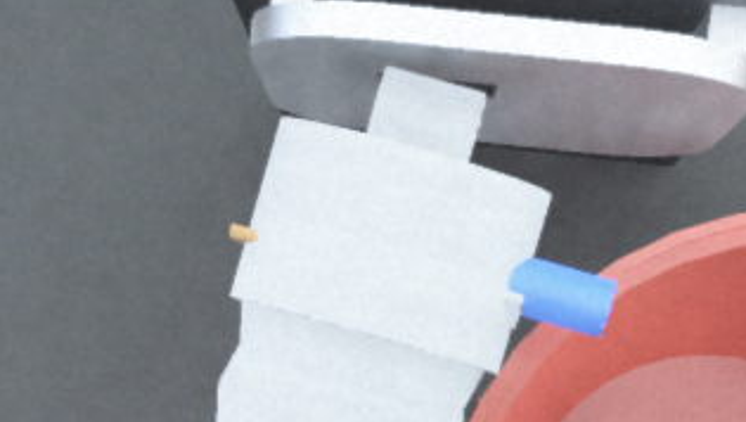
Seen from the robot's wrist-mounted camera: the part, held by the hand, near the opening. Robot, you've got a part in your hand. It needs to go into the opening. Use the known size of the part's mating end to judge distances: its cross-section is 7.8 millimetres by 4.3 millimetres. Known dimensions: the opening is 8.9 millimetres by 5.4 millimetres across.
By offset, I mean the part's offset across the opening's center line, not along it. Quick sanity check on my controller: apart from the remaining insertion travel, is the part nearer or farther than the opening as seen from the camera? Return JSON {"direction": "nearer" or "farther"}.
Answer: {"direction": "nearer"}
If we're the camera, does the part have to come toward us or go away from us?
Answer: away from us
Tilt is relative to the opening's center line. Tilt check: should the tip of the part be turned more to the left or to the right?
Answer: left
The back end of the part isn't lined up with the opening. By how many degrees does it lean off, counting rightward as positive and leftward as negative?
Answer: -10°
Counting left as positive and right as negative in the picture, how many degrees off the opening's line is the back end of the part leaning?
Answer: 10°
